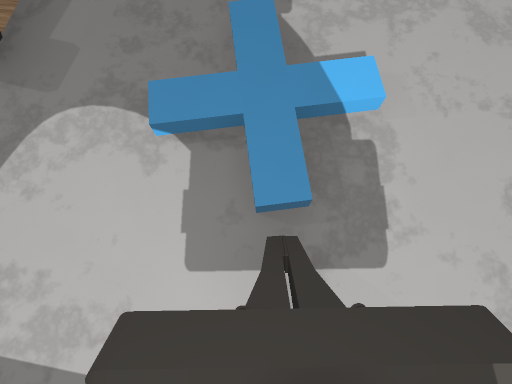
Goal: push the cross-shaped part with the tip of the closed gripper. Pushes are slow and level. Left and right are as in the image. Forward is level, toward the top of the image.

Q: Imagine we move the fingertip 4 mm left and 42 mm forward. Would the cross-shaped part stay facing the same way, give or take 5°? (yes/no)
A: yes

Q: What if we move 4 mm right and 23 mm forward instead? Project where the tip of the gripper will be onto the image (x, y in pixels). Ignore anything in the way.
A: (288, 202)

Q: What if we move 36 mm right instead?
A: (350, 243)

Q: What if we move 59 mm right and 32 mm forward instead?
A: (386, 185)

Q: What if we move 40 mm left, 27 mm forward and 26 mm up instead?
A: (198, 178)
